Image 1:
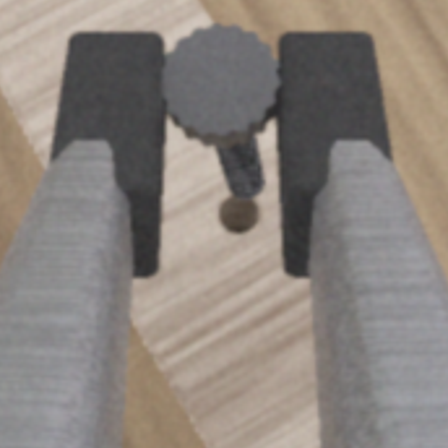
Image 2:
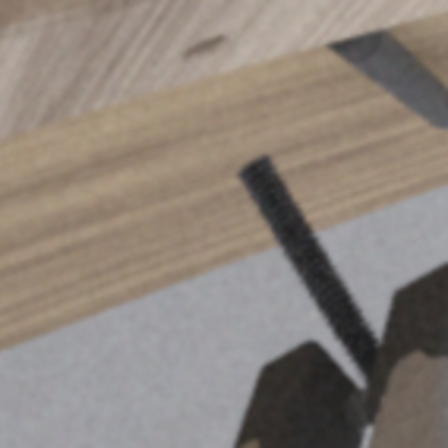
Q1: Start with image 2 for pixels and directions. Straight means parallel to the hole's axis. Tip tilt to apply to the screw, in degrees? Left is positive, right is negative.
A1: -5.7°
